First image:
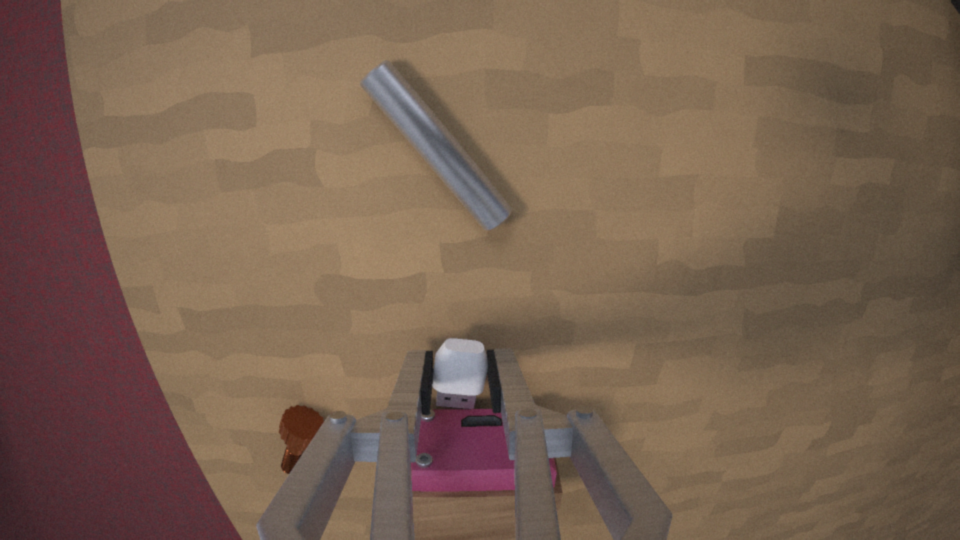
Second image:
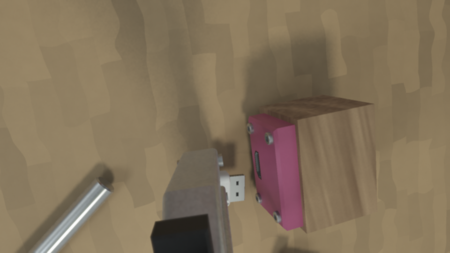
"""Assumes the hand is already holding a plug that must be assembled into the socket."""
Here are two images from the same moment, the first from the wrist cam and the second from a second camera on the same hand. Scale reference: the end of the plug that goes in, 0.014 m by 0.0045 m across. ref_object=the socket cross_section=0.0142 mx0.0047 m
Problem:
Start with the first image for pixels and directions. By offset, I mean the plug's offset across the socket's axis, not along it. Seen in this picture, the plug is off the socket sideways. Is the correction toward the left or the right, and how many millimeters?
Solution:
Toward the right, 10 mm

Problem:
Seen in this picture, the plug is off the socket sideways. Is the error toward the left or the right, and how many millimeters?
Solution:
Toward the left, 10 mm

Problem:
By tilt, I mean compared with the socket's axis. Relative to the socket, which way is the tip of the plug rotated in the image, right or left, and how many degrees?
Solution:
Left, 9 degrees

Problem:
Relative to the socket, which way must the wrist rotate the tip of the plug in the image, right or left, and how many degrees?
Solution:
Right, 9 degrees
